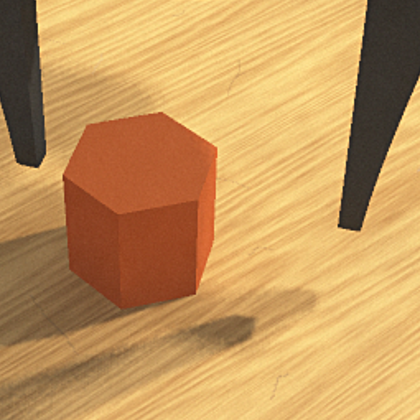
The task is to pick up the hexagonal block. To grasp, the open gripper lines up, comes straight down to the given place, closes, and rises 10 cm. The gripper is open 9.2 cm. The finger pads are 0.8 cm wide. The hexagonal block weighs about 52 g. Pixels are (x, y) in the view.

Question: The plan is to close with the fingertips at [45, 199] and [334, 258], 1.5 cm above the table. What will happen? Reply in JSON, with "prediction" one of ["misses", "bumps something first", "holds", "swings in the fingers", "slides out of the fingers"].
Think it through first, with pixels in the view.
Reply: Way in: clear.
The fingers overlap it by 2.5 cm from their tips.
Width at the pads: 4.0 cm
Once gripped, the pads press on it head-on.
Weight: about 52 g
Center of mass: [141, 210], 0.1 cm horizontally from the middle of where it's gripped
The pads can hold that.
Answer: {"prediction": "holds"}
